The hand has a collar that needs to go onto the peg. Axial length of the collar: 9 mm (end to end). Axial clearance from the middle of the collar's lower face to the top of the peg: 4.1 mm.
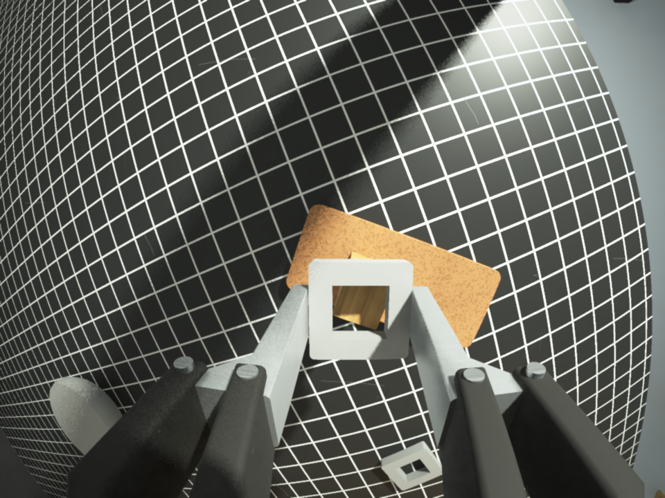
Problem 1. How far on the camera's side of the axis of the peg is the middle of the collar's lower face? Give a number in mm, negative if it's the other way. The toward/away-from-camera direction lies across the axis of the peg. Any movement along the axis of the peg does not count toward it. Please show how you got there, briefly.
Leading end at [359, 306], peg at [362, 301]
Gap along the axis ≈ 4.1 mm
Pushed straight on, it lands at [359, 303]
Its miss has a component of 1.4 px further from the camera
Scale that way ≈ 2.5 px/mm
Offset = 1.4 / 2.5 = 0.6 mm
So: -0.6

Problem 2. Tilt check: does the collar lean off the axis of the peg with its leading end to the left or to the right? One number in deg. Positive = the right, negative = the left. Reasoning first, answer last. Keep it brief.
Leading end at [359, 306]
10 mm back along its center line: [360, 314]
If it were straight, that would be at [358, 315]
The difference has a component of 2.1 px to the right
At about 2.97 px/mm, that's 2.1 / 2.97 = 0.7 mm
Its tail end leans asin(0.7 / 10) = 4° that way, so its leading end points to the left
So: -4

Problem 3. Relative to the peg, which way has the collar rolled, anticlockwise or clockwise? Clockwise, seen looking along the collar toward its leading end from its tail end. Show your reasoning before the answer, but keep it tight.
Across its leading end, its midline runs from [311, 306] to [406, 306]
Matched to the peg, that would run from [313, 290] to [402, 320]
So it's rolled about 19° anticlockwise
So: Anticlockwise

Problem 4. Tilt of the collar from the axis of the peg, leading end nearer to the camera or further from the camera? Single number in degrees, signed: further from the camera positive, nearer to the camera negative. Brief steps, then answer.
Leading end at [359, 306]
10 mm back along its center line: [360, 314]
If it were straight, that would be at [358, 315]
The difference has a component of 1.0 px nearer to the camera
At about 2.77 px/mm, that's 1.0 / 2.77 = 0.4 mm
Its tail end leans asin(0.4 / 10) = 2° that way, so its leading end points further from the camera
So: 2

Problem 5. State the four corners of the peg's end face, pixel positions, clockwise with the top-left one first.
[347, 271], [393, 288], [376, 330], [331, 314]

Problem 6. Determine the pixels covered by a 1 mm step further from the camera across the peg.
2.5

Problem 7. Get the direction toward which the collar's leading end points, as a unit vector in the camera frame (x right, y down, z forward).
[-0.01, -0.09, 1.00]

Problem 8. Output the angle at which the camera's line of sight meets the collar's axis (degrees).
16°

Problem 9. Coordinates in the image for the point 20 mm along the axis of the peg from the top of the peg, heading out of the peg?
[362, 320]
